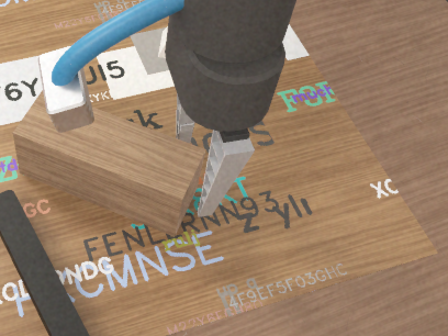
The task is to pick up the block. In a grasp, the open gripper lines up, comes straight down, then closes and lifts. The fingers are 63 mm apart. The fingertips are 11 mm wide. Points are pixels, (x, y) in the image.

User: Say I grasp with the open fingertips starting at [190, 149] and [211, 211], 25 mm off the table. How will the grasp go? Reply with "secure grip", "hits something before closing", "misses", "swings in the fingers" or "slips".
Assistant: slips
